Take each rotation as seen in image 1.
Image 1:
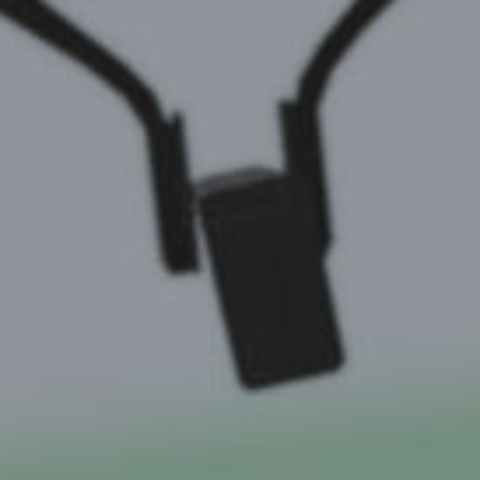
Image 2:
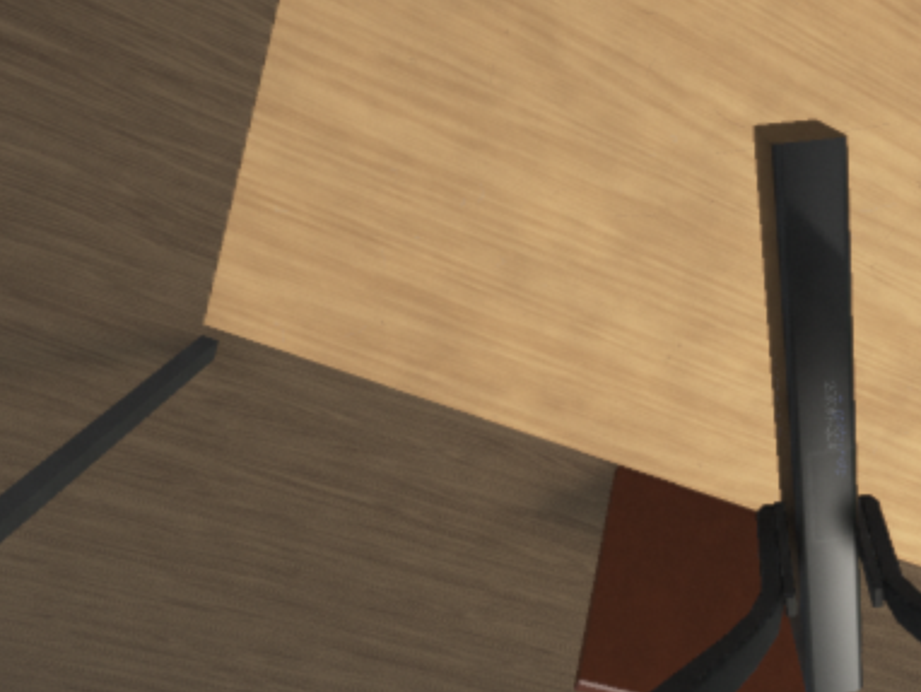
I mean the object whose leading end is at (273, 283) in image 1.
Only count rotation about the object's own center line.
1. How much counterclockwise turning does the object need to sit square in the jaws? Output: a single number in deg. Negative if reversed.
-6
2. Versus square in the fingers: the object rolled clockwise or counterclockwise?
Counterclockwise
